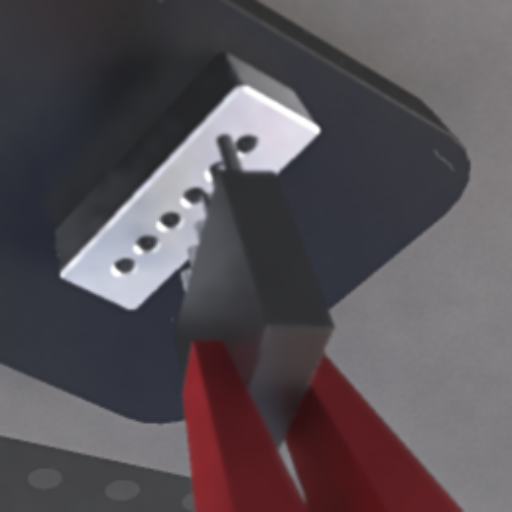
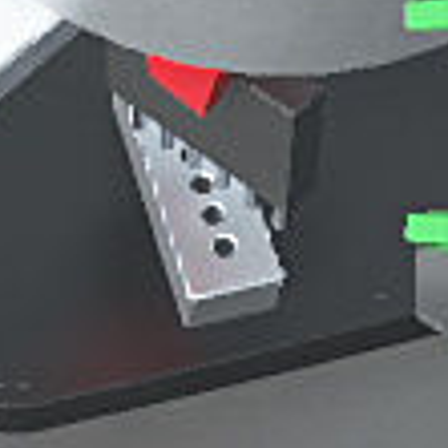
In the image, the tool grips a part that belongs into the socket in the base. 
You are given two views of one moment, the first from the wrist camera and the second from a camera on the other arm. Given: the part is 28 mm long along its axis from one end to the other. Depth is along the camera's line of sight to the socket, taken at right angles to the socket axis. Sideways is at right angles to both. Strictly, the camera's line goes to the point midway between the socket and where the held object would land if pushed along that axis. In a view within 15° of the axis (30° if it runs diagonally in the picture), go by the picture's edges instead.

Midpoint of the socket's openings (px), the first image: (182,209)
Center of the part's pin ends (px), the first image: (205,211)
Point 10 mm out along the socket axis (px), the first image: (202,263)
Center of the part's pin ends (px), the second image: (208,173)
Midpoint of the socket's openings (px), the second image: (197,168)
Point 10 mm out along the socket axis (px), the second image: (202,129)
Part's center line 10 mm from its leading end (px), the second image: (210,128)
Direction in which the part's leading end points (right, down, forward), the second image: [0.05, 0.68, 0.73]
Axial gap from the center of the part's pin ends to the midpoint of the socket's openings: 4 mm
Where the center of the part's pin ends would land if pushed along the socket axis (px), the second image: (206,188)
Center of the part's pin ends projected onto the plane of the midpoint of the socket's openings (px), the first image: (197,191)
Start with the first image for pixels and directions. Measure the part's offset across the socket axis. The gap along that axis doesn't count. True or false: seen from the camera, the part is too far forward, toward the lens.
True
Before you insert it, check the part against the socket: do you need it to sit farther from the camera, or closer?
Farther
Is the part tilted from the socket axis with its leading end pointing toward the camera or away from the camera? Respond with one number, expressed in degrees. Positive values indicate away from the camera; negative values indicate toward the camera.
-5
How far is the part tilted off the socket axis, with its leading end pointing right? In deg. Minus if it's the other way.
5
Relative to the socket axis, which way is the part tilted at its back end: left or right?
Left
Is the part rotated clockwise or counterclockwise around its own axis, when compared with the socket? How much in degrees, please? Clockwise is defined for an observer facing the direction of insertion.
Counterclockwise, 32°
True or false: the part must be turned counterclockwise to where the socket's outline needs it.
False
